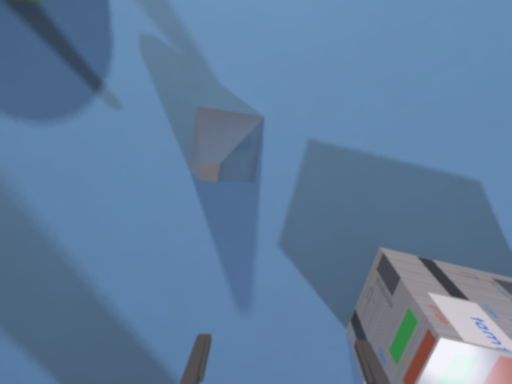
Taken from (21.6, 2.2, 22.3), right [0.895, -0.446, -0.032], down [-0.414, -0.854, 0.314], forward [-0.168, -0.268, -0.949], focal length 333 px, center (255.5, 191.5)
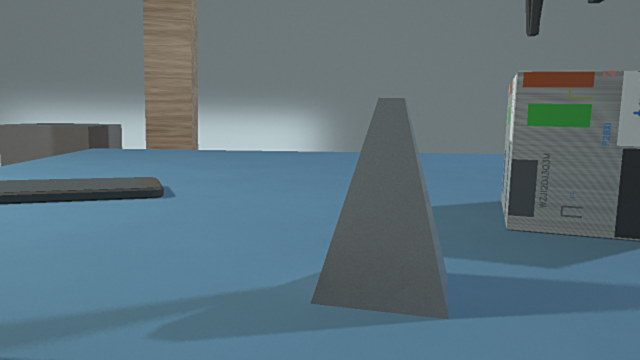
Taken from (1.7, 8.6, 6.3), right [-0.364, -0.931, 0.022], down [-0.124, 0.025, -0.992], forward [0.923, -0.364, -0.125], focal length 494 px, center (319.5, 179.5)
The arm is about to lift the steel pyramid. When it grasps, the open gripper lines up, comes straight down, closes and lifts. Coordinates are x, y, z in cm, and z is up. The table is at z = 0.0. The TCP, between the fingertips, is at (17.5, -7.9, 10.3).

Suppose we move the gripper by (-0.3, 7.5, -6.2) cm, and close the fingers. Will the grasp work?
Yes

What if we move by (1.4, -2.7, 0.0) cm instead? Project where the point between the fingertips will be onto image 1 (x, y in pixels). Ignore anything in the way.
(335, 372)

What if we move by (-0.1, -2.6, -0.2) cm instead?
(303, 379)
